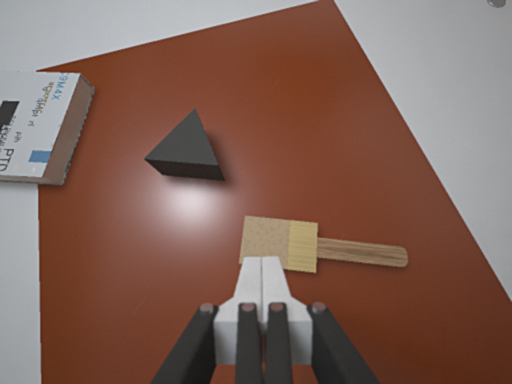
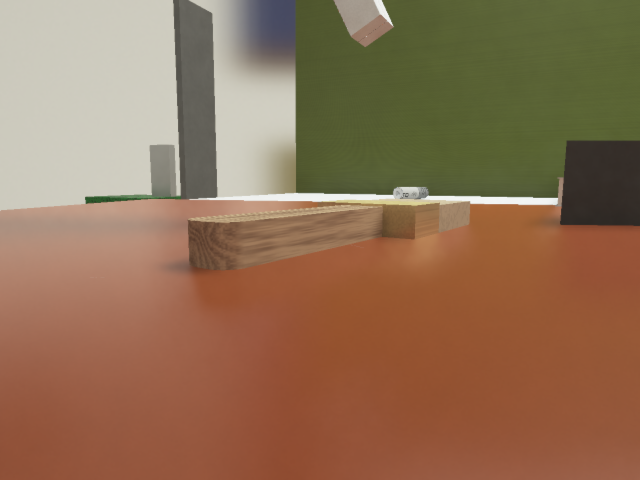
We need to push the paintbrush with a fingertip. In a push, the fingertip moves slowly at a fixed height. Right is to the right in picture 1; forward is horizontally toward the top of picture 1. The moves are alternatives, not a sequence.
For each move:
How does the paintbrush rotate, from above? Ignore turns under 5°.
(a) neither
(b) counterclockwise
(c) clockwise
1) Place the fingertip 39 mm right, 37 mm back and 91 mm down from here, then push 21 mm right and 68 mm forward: b
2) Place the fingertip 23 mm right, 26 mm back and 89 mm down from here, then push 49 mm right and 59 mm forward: b
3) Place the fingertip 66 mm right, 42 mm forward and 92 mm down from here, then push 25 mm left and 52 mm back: c
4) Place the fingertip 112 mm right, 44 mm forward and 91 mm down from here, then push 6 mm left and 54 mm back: c
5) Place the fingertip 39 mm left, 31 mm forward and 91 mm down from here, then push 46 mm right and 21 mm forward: c
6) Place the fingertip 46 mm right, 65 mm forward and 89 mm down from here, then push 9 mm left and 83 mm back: b
